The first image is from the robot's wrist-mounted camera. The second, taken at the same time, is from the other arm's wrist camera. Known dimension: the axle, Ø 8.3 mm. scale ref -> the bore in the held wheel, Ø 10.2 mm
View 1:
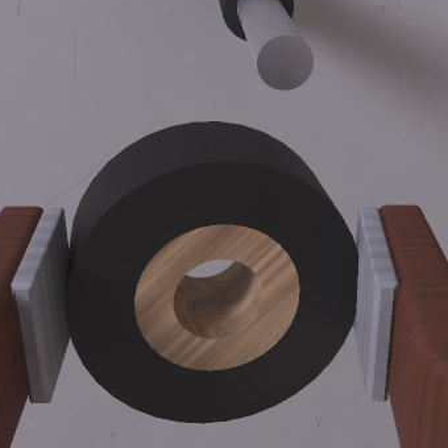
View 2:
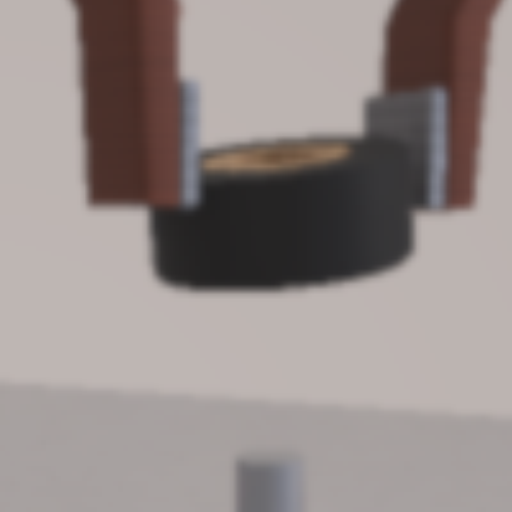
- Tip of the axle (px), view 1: (285, 63)
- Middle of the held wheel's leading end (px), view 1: (203, 242)
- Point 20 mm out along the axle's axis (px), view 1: (306, 105)
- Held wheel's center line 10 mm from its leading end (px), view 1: (213, 281)
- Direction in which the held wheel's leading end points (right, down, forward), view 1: [-0.19, -0.33, 0.93]
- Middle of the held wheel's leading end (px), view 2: (283, 266)
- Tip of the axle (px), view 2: (269, 456)
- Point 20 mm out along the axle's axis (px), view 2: (270, 293)
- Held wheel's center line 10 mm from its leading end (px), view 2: (277, 188)
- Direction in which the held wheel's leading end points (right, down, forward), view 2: [0.11, 0.95, 0.29]
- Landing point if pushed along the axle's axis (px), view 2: (282, 420)
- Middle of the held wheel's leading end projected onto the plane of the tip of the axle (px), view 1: (199, 180)

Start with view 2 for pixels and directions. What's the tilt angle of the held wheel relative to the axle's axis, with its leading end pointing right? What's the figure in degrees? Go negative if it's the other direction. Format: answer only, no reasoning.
4

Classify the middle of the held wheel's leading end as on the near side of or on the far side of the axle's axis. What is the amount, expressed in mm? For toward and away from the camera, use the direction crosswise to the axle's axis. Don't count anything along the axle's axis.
22.2 mm to the far side

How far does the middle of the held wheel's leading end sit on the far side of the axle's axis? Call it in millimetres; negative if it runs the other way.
22.2

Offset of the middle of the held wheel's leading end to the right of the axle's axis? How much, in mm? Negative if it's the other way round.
1.5

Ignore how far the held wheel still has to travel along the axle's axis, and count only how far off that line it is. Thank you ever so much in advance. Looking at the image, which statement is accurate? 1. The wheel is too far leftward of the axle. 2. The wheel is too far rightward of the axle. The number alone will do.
2

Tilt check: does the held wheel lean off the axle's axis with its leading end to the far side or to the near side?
Far side

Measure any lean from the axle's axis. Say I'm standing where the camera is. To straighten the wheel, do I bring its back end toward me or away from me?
Away

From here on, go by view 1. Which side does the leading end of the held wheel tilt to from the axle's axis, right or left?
Left
